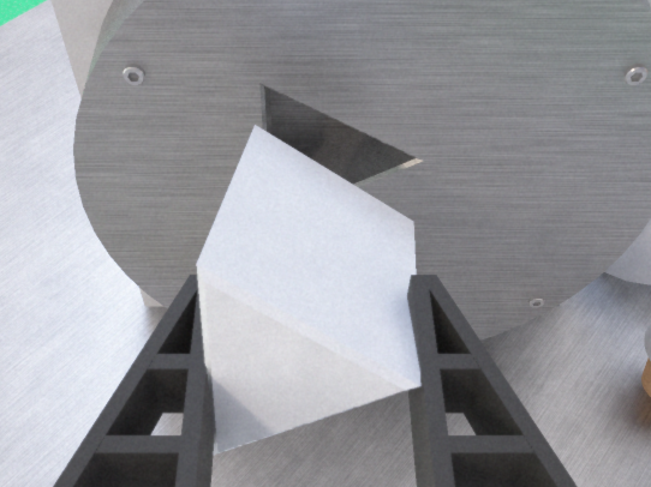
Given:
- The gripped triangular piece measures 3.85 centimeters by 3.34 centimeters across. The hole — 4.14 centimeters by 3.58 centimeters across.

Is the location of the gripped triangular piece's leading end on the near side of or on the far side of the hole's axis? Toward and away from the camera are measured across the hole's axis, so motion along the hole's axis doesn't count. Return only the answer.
near side

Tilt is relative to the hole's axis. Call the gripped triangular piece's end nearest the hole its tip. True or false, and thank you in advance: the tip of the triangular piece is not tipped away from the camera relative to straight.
False

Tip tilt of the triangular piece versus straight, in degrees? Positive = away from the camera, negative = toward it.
+19°

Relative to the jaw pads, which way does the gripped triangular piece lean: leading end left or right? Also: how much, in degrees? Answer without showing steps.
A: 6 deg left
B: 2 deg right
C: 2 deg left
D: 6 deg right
D

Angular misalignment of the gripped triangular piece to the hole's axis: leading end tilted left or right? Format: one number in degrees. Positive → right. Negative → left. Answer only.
5

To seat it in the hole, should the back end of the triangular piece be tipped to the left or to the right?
right

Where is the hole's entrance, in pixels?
[317, 160]

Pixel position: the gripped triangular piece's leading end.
[309, 212]

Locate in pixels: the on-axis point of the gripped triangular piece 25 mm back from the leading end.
[296, 274]

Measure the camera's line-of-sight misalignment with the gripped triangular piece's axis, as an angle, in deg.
28

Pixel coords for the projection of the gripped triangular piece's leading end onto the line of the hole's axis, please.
[318, 235]

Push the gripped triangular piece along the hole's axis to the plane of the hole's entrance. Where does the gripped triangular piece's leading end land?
[309, 136]

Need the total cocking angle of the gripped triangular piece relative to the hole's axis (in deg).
19
